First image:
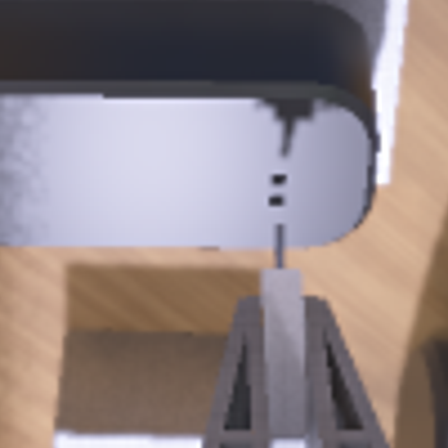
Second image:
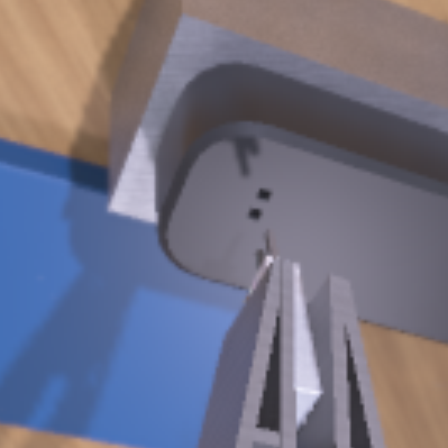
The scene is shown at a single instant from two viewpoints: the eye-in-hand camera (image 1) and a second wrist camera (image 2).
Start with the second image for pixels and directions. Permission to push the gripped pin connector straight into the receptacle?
Yes. It's lined up and straight, so slide it straight in.
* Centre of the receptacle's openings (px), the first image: (277, 189)
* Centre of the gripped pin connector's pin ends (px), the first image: (279, 238)
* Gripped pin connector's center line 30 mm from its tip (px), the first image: (284, 429)
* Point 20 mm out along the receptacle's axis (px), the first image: (280, 303)
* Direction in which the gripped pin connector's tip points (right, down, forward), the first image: [0.02, -0.69, 0.72]
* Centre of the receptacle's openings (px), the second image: (259, 204)
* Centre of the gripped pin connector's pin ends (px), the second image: (264, 242)
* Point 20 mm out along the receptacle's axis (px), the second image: (272, 289)
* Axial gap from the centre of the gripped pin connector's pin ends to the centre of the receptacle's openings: 9.1 mm
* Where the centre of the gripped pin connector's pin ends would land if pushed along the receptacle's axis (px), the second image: (258, 205)
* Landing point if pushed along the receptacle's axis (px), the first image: (277, 188)
